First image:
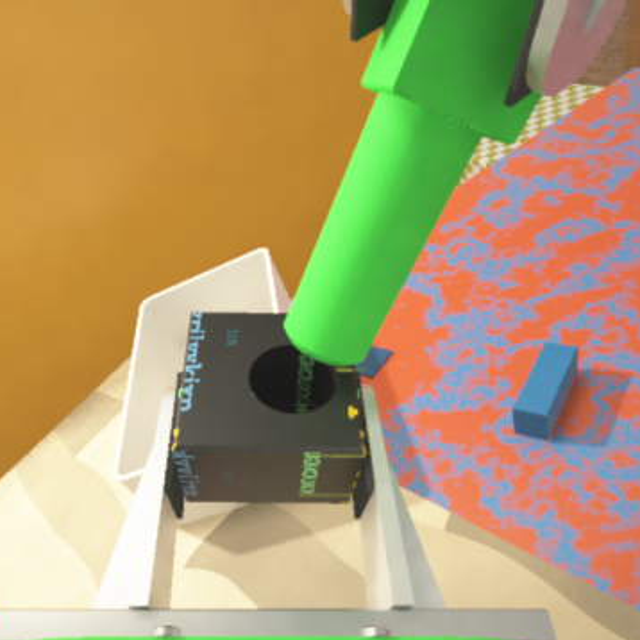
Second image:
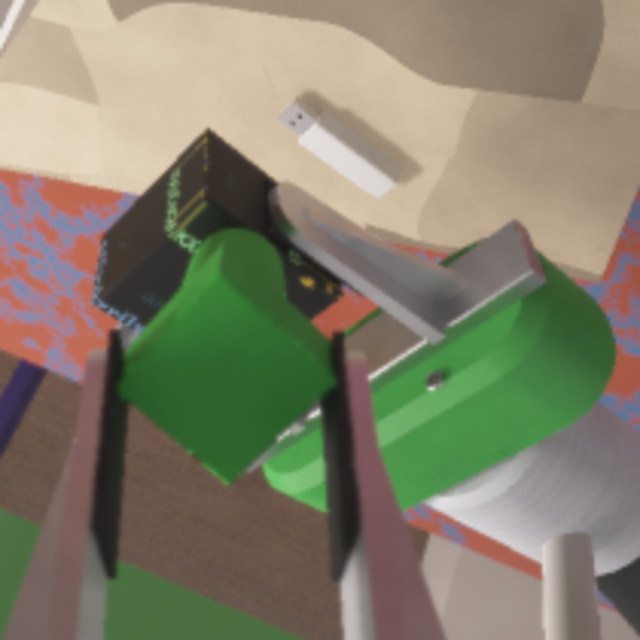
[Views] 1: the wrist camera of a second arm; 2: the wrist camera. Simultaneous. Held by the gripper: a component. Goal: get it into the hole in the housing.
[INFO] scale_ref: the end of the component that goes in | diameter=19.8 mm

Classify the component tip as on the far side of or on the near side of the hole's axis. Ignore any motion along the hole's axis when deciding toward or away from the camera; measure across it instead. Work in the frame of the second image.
Near side
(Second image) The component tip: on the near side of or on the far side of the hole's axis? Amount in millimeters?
9 mm to the near side
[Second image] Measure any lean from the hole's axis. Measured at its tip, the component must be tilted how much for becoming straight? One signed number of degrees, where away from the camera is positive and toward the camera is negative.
-28°
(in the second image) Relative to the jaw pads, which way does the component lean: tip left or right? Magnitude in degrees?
2° right
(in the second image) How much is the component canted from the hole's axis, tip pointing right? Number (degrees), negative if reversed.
+1
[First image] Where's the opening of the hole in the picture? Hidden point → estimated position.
x=293, y=377
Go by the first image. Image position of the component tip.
x=321, y=346
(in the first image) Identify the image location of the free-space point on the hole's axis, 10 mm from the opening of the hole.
x=295, y=347
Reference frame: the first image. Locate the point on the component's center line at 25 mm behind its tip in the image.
x=371, y=241
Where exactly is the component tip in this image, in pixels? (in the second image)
x=236, y=273
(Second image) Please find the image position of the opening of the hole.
x=236, y=292
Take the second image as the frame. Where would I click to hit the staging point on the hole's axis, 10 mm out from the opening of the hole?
x=236, y=323
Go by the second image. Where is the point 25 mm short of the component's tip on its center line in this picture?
x=232, y=304
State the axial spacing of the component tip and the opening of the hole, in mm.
4
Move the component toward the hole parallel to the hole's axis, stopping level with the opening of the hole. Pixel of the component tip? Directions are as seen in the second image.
x=236, y=261
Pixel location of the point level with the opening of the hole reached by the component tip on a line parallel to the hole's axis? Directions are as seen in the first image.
x=320, y=357
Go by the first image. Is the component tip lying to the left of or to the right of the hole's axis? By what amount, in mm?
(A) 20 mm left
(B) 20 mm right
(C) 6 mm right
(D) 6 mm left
C
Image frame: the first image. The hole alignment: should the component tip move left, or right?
Left
